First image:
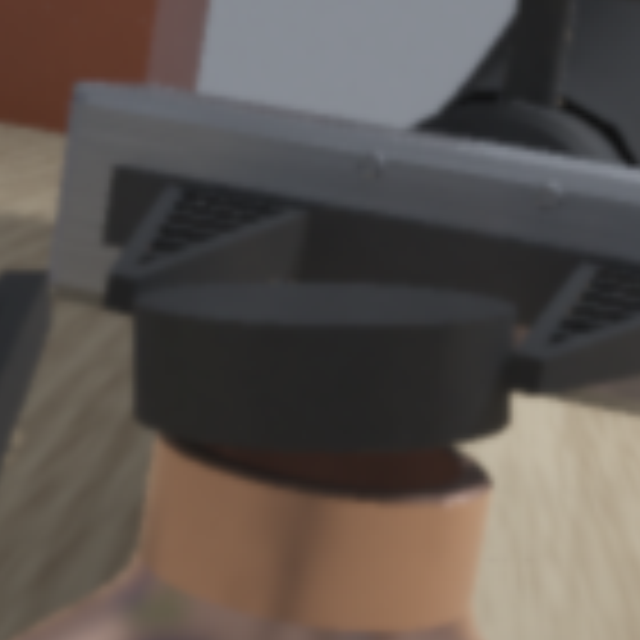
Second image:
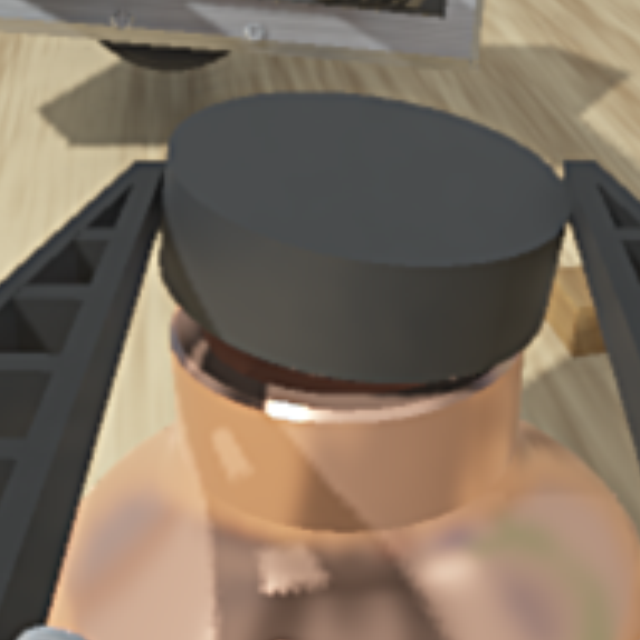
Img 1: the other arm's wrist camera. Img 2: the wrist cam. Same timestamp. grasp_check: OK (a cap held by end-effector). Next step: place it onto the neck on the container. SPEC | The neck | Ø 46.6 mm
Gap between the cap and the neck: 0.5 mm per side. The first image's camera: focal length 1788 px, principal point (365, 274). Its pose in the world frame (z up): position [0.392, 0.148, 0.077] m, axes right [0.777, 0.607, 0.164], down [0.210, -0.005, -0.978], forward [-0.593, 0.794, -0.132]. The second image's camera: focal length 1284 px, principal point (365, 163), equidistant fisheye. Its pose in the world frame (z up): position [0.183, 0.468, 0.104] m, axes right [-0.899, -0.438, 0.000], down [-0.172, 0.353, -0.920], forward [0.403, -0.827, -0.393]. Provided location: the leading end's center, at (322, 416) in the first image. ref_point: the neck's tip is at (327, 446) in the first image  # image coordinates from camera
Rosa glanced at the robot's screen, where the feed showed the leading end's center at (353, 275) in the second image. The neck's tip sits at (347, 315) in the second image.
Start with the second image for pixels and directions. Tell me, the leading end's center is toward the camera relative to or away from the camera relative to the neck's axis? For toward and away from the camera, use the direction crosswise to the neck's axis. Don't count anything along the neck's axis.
away
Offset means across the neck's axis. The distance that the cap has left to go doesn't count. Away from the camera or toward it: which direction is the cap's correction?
Toward the camera.
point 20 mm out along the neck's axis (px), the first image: (350, 304)
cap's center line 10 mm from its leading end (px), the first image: (323, 343)
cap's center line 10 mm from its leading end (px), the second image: (364, 207)
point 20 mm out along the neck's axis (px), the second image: (346, 174)
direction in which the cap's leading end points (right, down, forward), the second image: [-0.14, 0.91, 0.40]
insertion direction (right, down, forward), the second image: [0.00, 0.92, 0.39]
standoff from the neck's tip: 4.5 mm
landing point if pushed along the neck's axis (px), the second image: (353, 305)
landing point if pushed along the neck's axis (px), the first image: (316, 449)
